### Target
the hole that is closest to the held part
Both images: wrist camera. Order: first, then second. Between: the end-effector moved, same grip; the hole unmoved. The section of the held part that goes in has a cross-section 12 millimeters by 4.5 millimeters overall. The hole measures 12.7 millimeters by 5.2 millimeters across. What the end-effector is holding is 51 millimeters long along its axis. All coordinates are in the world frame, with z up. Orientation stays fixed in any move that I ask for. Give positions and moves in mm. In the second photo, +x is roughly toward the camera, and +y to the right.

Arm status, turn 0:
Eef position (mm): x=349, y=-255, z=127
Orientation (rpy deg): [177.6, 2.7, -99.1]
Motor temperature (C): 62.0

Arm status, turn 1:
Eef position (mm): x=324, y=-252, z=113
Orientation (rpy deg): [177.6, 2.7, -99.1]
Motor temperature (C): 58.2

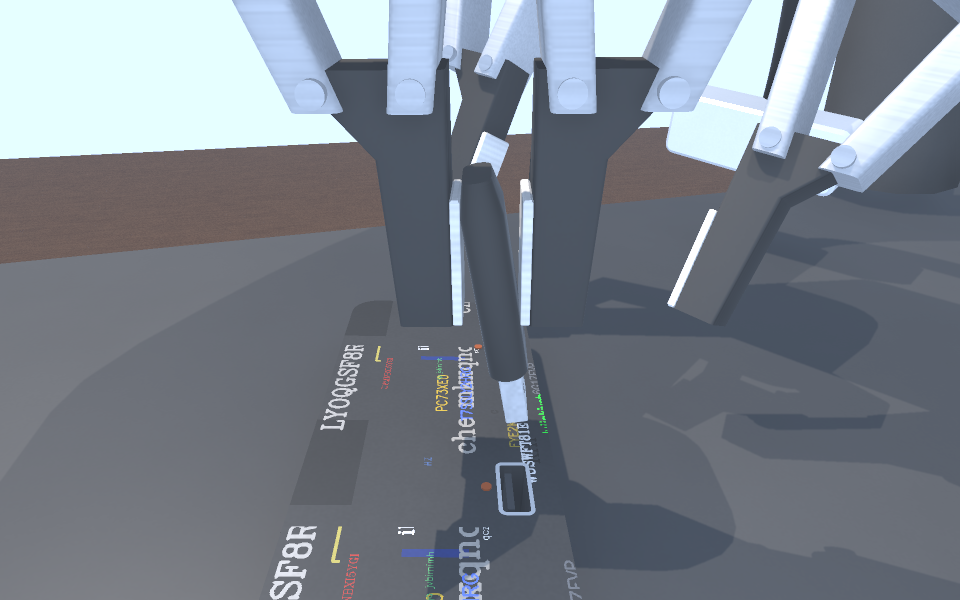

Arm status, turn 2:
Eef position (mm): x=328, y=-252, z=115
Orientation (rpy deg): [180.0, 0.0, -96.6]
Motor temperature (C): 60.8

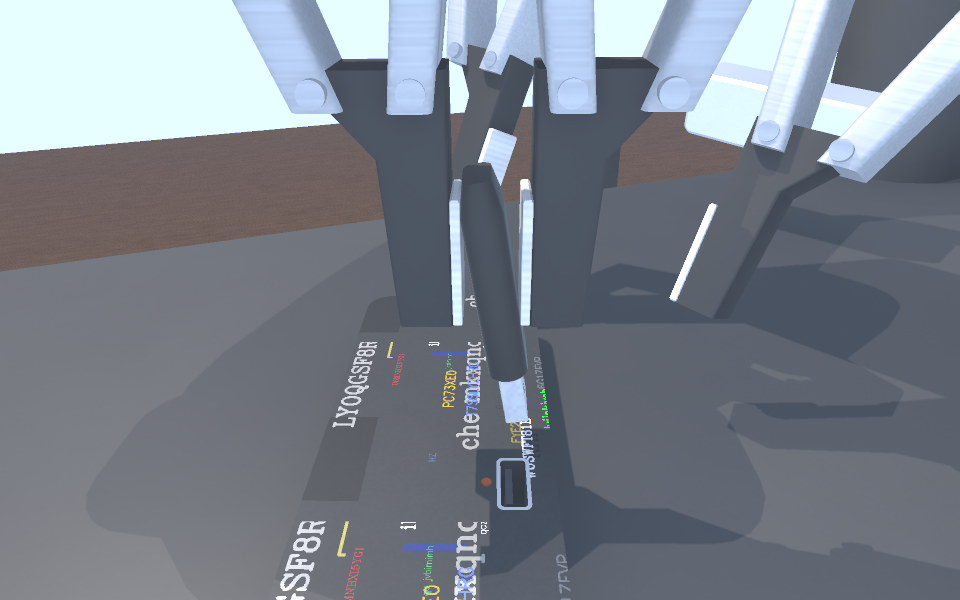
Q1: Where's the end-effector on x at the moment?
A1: 328
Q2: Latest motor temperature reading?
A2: 60.8 C
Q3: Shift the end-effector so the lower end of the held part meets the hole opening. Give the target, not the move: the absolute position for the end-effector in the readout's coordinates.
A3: x=341, y=-254, z=106
